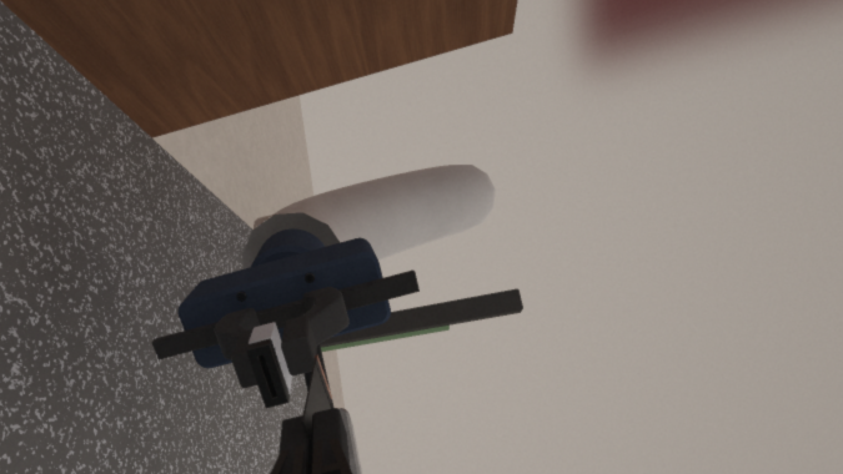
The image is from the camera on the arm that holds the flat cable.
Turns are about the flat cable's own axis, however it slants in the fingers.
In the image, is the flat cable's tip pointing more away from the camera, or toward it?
away
